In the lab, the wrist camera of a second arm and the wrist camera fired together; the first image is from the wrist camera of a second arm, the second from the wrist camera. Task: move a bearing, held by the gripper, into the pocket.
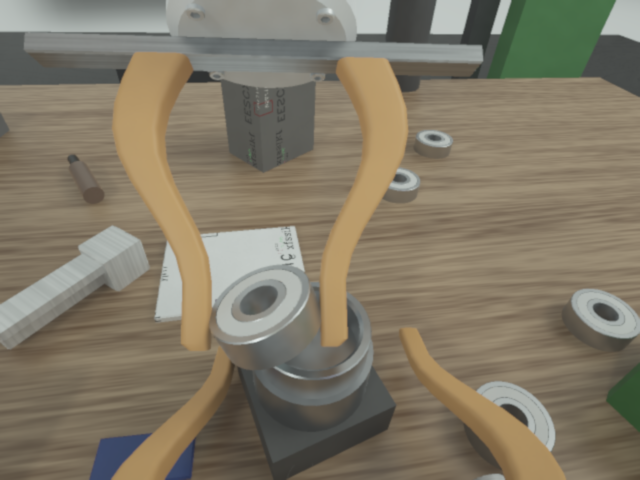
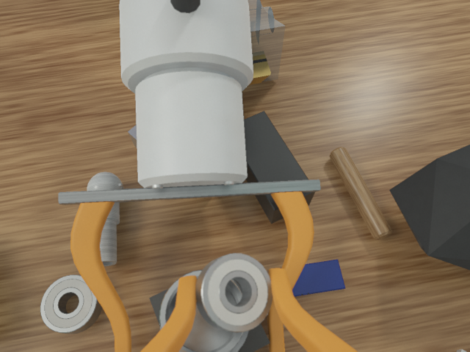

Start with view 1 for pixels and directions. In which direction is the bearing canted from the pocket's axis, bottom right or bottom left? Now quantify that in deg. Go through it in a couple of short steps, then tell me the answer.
Bottom at (273, 325)
10 mm back along its center line: (259, 301)
If it were straight, that would be at (271, 303)
The difference has a component of 12.6 px left
At about 3.71 px/mm, that's 12.6 / 3.71 = 3.4 mm
Its upper end leans asin(3.4 / 10) = 20° that way, so its bottom points right
Answer: 20° right
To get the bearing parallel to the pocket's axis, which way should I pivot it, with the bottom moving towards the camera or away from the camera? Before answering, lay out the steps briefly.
Bottom at (273, 325)
10 mm back along its center line: (259, 301)
If it were straight, that would be at (271, 303)
The difference has a component of 4.0 px away from the camera
At about 2.89 px/mm, that's 4.0 / 2.89 = 1.4 mm
Its upper end leans asin(1.4 / 10) = 8° that way, so its bottom points towards the camera
Answer: away
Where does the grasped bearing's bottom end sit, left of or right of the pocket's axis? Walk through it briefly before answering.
Bottom at (273, 325), pocket at (313, 324)
Gap along the axis ≈ 8.7 mm
Pushed straight in, it lands at (274, 343)
Its miss has a component of 39.0 px left
Scale that way ≈ 3.25 px/mm
Offset = 39.0 / 3.25 = 12.0 mm
Answer: left
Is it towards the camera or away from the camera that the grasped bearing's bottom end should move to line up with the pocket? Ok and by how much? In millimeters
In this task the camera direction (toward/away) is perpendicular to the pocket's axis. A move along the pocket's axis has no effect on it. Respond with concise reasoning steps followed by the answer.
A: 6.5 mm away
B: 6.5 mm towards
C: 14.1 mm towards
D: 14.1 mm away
Bottom at (273, 325), pocket at (313, 324)
Gap along the axis ≈ 8.7 mm
Pushed straight in, it lands at (274, 343)
Its miss has a component of 17.7 px towards the camera
Scale that way ≈ 2.73 px/mm
Offset = 17.7 / 2.73 = 6.5 mm
Answer: A
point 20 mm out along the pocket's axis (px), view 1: (315, 281)
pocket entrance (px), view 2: (203, 313)
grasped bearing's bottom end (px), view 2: (229, 292)
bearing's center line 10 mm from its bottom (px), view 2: (238, 291)
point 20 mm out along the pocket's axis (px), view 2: (198, 307)
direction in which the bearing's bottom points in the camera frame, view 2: [-0.34, 0.30, 0.89]
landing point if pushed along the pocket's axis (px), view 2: (230, 295)
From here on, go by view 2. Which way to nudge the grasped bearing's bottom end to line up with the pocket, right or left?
left
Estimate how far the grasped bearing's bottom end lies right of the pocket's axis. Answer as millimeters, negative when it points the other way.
11.5
